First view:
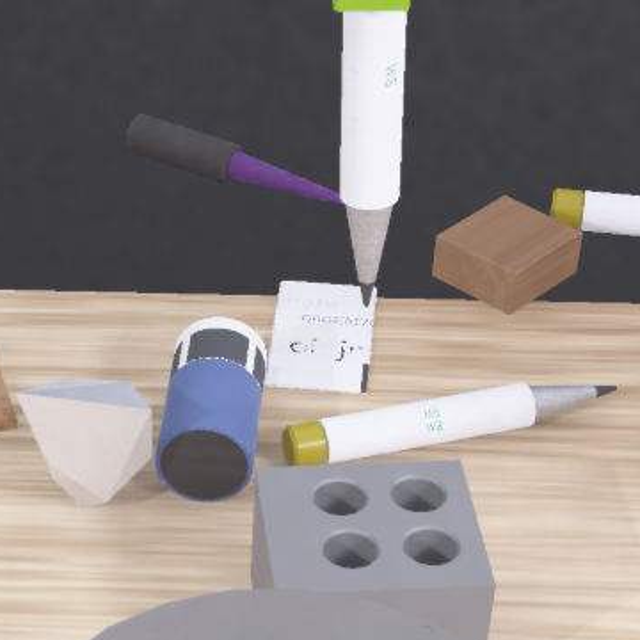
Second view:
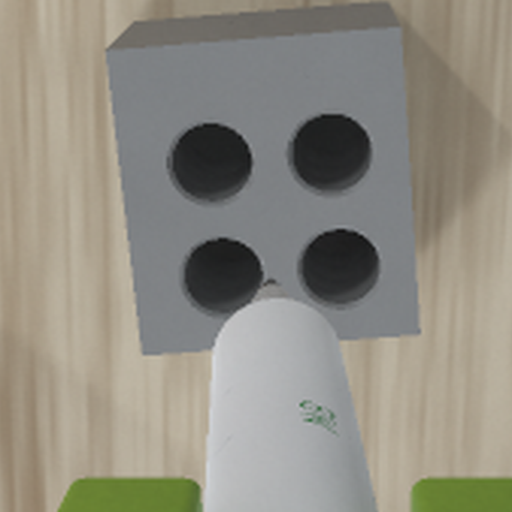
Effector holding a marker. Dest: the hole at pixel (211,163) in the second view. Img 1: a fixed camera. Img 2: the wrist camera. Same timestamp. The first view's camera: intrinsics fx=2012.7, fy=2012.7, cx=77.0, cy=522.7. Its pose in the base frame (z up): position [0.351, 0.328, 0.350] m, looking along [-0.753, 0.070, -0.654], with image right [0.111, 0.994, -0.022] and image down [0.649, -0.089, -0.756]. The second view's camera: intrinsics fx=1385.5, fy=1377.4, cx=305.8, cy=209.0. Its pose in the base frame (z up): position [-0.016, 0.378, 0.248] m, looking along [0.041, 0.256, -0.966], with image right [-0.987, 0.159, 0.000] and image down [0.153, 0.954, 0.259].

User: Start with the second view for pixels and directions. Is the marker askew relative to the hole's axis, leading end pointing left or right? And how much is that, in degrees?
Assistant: left, 2.7°
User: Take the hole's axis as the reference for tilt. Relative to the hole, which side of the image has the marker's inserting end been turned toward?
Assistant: Left
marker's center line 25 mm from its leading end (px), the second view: [276, 352]
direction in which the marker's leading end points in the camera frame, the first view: [0.06, 0.79, 0.61]
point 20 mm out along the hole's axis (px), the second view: [202, 195]
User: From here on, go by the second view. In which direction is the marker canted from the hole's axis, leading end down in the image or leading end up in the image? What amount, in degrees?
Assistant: down, 2.5°
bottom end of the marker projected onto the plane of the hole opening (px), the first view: [347, 518]
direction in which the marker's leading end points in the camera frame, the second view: [-0.05, -0.22, 0.98]
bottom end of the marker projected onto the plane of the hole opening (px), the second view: [280, 163]
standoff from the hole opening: 61.3 mm
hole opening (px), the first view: [350, 548]
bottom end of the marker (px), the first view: [366, 305]
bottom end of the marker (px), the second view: [270, 283]
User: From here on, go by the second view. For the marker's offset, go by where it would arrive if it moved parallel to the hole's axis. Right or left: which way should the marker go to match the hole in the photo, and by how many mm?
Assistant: Left, 10.8 mm
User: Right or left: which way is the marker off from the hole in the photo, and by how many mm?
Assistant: Right, 10.8 mm
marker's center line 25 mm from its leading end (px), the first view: [369, 204]
